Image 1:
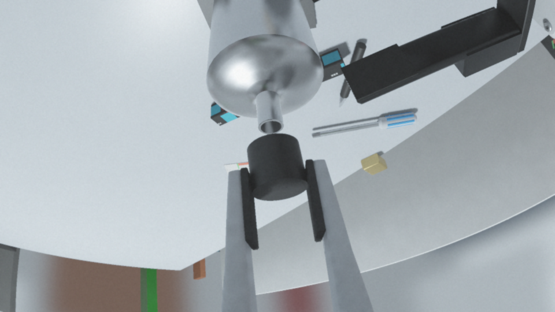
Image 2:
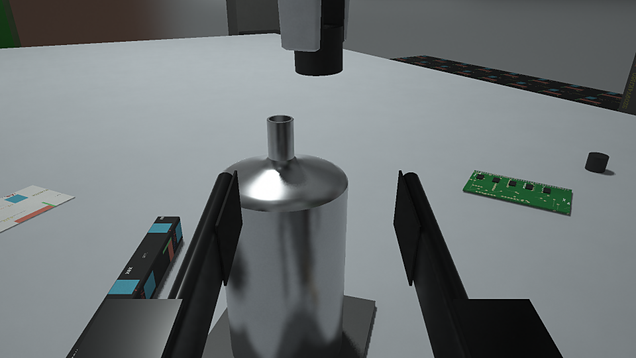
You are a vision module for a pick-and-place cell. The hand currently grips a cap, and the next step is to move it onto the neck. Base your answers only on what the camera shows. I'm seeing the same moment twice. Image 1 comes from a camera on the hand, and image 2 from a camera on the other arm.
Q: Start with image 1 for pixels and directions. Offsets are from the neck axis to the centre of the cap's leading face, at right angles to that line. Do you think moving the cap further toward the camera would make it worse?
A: Yes
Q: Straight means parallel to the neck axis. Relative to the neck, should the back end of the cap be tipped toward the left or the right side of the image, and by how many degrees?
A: Toward the left side, 2 degrees
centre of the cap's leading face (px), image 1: (272, 147)
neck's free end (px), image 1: (271, 127)
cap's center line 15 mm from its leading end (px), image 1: (280, 189)
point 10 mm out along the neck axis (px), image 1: (273, 147)
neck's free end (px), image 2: (280, 118)
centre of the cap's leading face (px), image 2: (319, 70)
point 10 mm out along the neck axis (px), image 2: (279, 93)
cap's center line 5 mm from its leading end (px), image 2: (318, 56)
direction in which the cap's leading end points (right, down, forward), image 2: [0.03, 0.89, 0.45]
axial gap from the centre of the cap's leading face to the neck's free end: 20 mm
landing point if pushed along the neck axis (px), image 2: (318, 123)
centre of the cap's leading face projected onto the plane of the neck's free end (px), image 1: (267, 101)
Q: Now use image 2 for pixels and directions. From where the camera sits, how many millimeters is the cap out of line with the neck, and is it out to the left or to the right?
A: 15 mm, to the right
